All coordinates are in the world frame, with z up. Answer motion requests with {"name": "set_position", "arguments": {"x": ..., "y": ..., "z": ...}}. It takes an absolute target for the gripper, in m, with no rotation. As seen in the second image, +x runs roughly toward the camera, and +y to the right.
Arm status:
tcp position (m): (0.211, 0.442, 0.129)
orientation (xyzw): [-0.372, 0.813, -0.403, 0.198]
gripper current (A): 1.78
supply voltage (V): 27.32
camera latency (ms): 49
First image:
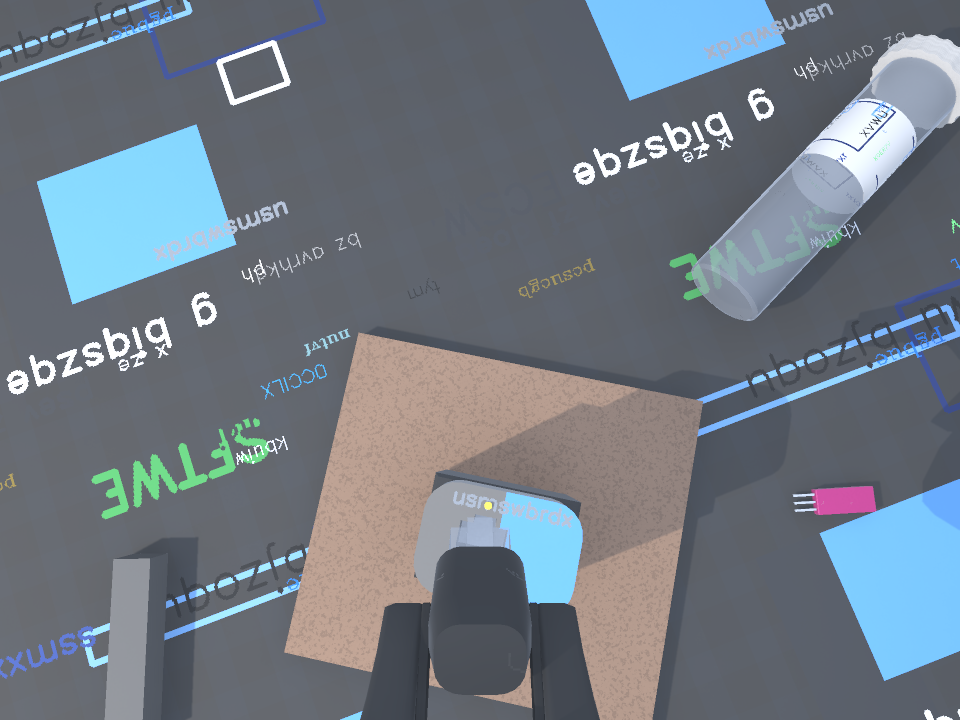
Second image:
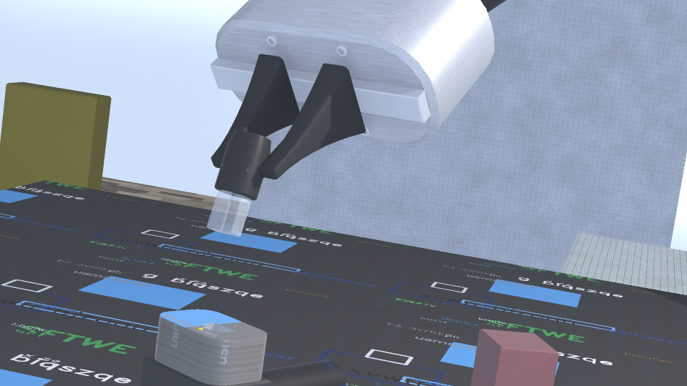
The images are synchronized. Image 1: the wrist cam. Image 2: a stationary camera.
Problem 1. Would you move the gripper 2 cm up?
{"name": "set_position", "arguments": {"x": 0.211, "y": 0.442, "z": 0.149}}
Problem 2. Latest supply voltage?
27.32 V
